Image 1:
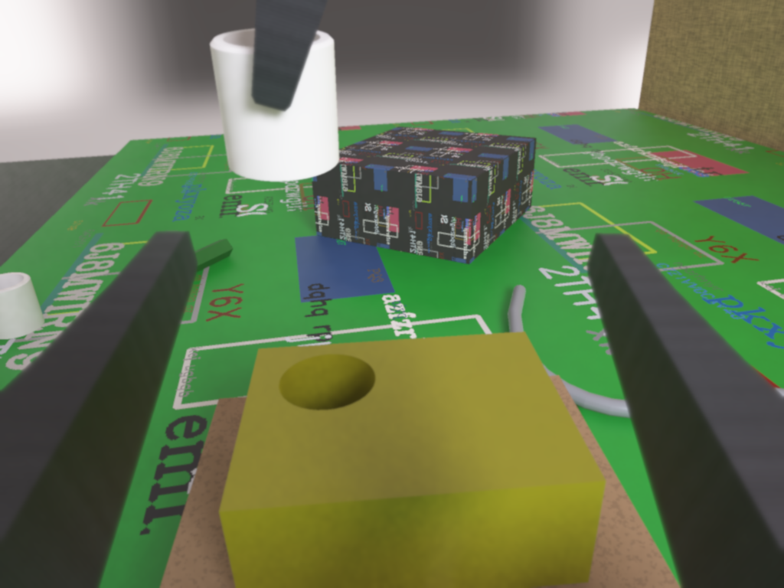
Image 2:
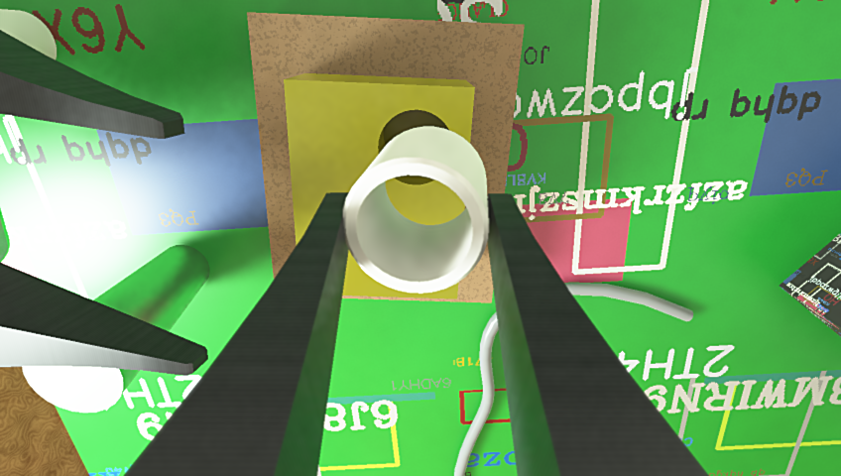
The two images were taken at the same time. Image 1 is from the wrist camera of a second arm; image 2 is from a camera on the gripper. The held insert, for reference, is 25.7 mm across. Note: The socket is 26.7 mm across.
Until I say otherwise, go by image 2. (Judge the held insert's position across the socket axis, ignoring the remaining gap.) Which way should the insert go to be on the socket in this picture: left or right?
left
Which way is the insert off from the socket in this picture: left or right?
right
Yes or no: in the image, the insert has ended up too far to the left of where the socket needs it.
No
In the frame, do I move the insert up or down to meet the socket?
down
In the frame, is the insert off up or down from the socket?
up
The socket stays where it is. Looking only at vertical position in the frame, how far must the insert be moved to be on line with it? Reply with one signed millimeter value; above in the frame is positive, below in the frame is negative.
-5.3 mm
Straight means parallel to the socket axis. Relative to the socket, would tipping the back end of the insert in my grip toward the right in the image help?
Yes
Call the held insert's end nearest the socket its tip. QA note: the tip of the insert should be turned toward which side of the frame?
Left
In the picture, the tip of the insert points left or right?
right
